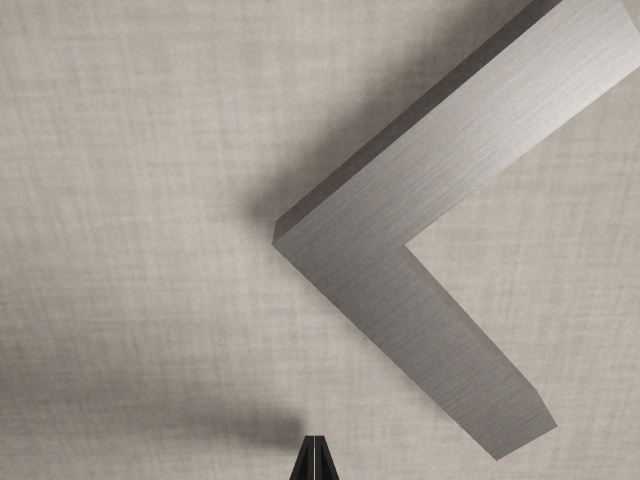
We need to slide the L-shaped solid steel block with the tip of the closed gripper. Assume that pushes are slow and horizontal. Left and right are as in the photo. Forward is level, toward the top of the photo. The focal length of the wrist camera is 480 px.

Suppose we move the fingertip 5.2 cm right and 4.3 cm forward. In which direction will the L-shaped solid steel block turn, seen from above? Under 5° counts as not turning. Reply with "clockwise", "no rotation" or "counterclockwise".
counterclockwise
